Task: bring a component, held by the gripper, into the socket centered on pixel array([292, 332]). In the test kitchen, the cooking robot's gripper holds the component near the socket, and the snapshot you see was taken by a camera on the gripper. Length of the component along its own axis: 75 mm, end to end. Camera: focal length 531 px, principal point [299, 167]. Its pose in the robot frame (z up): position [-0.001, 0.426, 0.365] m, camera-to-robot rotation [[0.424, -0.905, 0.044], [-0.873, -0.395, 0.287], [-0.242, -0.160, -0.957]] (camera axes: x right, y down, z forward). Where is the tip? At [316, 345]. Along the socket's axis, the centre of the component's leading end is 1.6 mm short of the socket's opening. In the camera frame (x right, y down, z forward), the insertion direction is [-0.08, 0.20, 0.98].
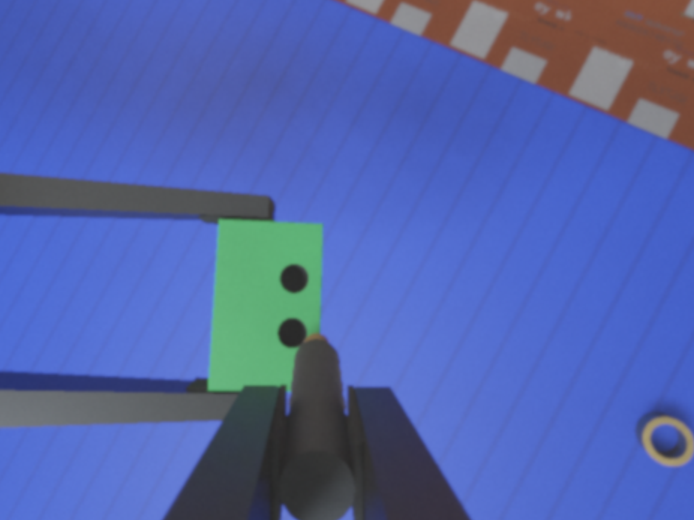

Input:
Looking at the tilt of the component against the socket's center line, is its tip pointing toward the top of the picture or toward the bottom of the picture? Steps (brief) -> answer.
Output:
Tip at [316, 345]
50 mm back along its center line: [317, 419]
If it were straight, that would be at [344, 377]
The difference has a component of 42.2 px toward the bottom of the picture
At about 5.26 px/mm, that's 42.2 / 5.26 = 8.0 mm
Its back end leans asin(8.0 / 50) = 9° that way, so its tip points toward the top of the picture
Answer: Up
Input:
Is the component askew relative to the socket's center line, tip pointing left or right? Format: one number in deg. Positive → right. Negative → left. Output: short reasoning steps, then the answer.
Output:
Tip at [316, 345]
50 mm back along its center line: [317, 419]
If it were straight, that would be at [344, 377]
The difference has a component of 27.0 px left
At about 4.89 px/mm, that's 27.0 / 4.89 = 5.5 mm
Its back end leans asin(5.5 / 50) = 6° that way, so its tip points right
Answer: 6
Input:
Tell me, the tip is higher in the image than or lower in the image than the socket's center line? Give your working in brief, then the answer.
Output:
Tip at [316, 345], socket at [292, 332]
Gap along the axis ≈ 1.6 mm
Pushed straight in, it lands at [316, 345]
Its miss has a component of 12.5 px toward the bottom of the picture
Scale that way ≈ 3.49 px/mm
Offset = 12.5 / 3.49 = 3.6 mm
Answer: Lower
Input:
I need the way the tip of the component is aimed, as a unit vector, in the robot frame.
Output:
[0.02, 0.24, -0.97]
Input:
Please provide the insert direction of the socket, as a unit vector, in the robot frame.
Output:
[-0.17, 0.27, -0.95]
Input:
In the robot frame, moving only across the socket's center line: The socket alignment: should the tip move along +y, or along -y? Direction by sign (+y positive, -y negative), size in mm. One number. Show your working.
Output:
Move right ≈ -7.1 mm, along [0.41, -0.85, -0.32]
Move toward the bottom of the picture ≈ -3.6 mm, along [-0.90, -0.44, 0.03]
y: -7.1 × -0.85 + -3.6 × -0.44 = 7.6 mm
Answer: 7.6
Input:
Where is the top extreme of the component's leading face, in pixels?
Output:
[316, 332]
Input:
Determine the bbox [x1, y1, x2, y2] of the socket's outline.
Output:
[278, 318, 306, 347]
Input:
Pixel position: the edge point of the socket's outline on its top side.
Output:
[292, 318]
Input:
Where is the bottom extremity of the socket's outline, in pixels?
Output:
[292, 347]
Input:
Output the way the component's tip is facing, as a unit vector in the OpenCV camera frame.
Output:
[0.03, 0.04, 1.00]
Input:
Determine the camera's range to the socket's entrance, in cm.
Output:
16.6 cm
